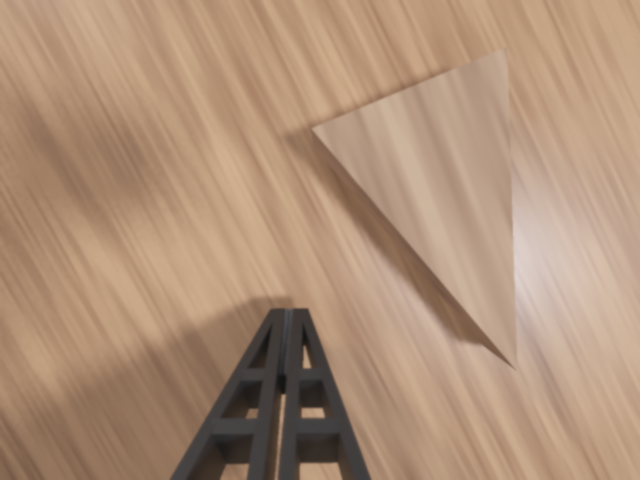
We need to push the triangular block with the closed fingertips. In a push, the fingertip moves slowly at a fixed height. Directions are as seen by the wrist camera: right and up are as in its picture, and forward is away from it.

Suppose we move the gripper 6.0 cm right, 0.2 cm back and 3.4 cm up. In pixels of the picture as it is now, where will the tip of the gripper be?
[475, 216]

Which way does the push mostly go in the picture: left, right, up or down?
right

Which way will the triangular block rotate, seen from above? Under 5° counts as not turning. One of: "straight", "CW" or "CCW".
CCW
